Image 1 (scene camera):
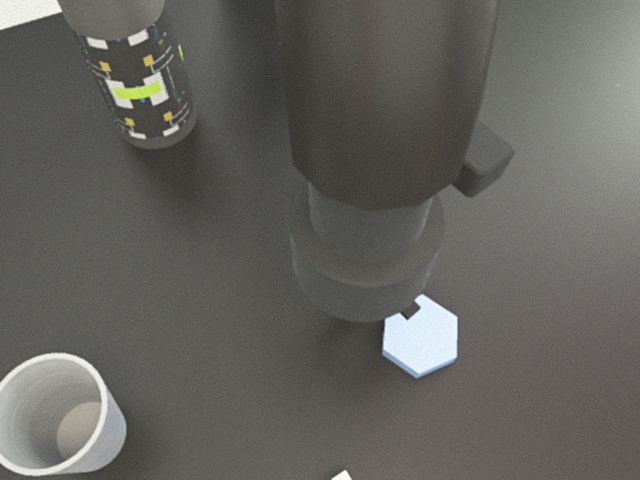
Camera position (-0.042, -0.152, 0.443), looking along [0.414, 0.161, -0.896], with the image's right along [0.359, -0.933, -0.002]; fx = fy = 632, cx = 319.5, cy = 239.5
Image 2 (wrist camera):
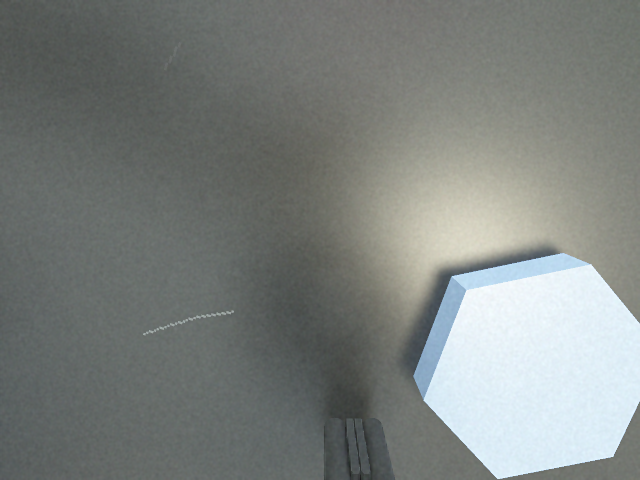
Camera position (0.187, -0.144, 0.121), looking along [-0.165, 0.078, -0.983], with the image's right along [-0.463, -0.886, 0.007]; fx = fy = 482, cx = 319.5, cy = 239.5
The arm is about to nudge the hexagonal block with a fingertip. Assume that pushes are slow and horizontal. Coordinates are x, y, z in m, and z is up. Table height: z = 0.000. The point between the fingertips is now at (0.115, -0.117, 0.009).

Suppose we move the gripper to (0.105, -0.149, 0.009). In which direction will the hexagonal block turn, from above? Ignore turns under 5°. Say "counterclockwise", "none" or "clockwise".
counterclockwise

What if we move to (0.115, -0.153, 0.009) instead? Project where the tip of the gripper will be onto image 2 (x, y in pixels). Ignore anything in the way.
(480, 390)

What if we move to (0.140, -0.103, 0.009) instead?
(258, 392)
